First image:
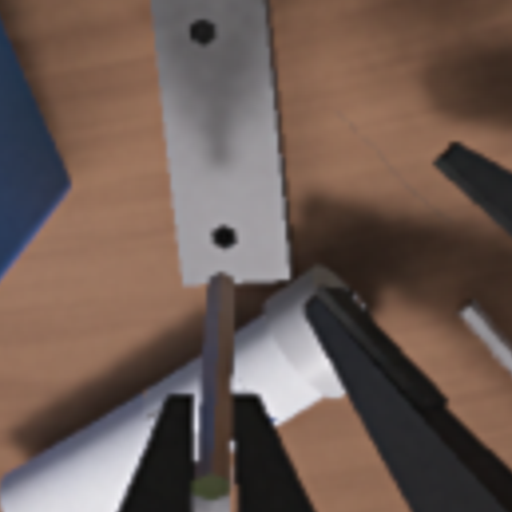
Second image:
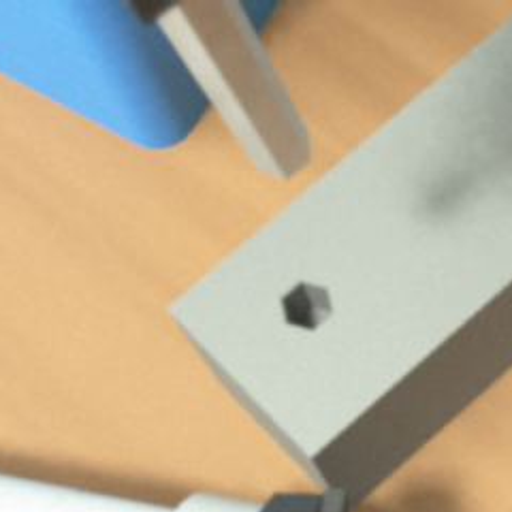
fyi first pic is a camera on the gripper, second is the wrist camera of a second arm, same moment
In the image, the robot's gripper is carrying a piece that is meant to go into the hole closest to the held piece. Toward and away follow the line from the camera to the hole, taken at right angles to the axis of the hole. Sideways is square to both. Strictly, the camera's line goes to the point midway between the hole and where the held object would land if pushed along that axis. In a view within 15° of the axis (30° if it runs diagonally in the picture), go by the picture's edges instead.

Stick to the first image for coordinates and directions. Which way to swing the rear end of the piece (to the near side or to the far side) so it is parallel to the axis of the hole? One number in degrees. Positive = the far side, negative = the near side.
-5
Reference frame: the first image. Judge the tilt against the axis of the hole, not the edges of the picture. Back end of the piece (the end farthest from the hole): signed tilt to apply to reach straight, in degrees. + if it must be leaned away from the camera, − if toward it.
-5°
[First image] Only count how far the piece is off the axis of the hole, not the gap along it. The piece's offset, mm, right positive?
1 mm
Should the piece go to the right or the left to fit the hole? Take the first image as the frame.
It should go to the left.
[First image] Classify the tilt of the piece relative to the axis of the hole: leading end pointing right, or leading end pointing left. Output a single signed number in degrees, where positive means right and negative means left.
-5
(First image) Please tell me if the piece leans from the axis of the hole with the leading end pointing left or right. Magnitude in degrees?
5° left
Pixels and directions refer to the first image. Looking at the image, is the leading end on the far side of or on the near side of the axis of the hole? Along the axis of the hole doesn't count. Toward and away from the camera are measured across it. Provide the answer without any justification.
Near side
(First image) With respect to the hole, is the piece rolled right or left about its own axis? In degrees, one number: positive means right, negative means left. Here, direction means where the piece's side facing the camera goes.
5
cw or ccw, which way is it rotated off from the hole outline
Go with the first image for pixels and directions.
cw
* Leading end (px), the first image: (221, 282)
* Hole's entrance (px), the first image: (224, 237)
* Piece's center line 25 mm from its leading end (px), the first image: (217, 367)
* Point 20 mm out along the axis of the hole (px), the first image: (214, 278)
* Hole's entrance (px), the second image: (306, 304)
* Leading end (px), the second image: (283, 151)
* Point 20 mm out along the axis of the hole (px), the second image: (260, 205)
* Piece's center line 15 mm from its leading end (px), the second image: (227, 58)
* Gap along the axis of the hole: 28 mm
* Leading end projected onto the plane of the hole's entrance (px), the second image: (343, 302)
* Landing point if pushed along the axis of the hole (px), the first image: (234, 223)
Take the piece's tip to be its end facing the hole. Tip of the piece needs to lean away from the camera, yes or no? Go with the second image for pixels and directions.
No
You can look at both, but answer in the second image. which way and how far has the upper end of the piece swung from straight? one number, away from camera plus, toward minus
-6°
